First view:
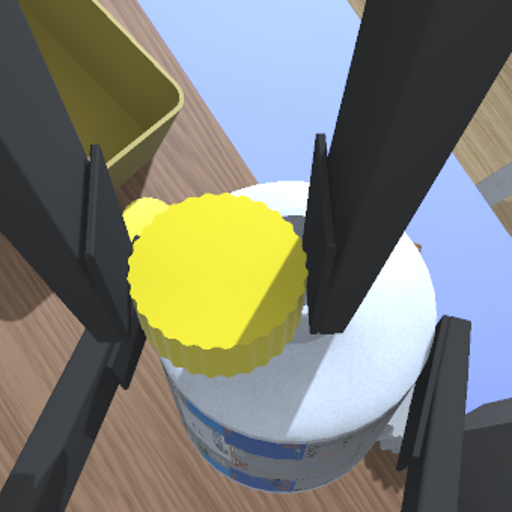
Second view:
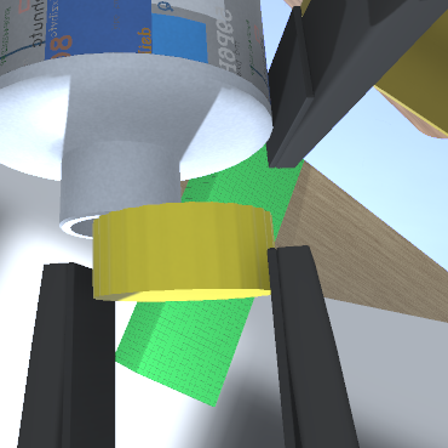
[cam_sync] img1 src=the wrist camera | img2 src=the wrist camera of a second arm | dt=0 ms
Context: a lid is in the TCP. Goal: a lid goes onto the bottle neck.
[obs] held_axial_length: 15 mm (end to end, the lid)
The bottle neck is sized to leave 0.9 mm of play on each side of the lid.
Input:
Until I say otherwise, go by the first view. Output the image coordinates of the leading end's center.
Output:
(220, 300)
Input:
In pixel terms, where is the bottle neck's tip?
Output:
(295, 259)
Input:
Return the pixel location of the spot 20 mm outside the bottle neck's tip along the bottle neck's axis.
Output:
(301, 210)
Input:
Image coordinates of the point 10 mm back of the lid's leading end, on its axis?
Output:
(218, 278)
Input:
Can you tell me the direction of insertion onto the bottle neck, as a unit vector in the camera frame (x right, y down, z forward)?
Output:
[0.05, 0.40, 0.91]
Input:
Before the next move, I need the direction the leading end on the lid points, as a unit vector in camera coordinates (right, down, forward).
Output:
[0.05, 0.44, 0.89]
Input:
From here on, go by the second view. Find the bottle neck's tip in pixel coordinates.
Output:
(120, 228)
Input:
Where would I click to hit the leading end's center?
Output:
(181, 221)
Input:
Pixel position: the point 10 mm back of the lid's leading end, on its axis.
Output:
(183, 272)
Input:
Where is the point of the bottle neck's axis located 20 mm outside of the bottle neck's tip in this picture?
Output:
(121, 319)
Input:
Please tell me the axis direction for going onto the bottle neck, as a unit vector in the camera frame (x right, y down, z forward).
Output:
[-0.01, -0.94, 0.34]
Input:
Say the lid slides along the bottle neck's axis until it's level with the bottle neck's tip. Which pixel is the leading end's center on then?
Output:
(180, 211)
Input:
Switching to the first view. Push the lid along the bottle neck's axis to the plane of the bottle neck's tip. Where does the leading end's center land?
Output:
(220, 305)
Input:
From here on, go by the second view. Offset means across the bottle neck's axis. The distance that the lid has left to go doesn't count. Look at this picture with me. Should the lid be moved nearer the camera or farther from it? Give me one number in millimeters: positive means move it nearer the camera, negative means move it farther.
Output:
-15.3 mm
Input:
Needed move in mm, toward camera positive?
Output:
-15.3 mm
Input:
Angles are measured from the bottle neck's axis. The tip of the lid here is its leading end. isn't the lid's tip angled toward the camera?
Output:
yes
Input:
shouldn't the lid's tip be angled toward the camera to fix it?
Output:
no
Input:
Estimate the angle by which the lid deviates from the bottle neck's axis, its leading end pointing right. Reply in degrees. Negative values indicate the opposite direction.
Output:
-1
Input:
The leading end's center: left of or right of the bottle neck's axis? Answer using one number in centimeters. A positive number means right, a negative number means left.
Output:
1.29
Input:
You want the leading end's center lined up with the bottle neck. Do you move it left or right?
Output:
Left
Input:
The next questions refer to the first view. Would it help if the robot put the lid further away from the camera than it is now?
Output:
Yes
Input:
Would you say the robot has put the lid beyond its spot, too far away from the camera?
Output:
No
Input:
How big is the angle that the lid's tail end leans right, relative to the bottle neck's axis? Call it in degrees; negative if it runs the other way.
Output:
0
